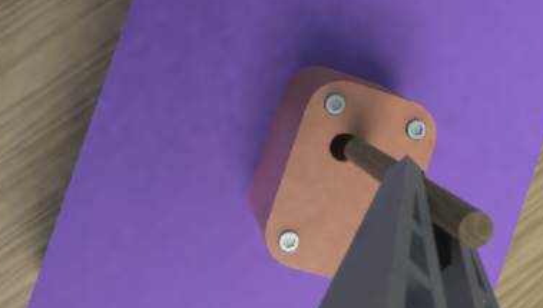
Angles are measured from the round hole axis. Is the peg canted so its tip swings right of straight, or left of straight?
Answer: Left

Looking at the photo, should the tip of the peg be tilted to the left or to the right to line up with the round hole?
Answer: To the right.

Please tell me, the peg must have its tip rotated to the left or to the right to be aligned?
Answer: To the right.

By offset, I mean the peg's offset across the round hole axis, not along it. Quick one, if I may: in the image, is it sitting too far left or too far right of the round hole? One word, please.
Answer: right

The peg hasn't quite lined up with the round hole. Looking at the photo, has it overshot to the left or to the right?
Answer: It has overshot to the right.

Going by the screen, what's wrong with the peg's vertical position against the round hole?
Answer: It's low

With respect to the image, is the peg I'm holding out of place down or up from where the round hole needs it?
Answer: down
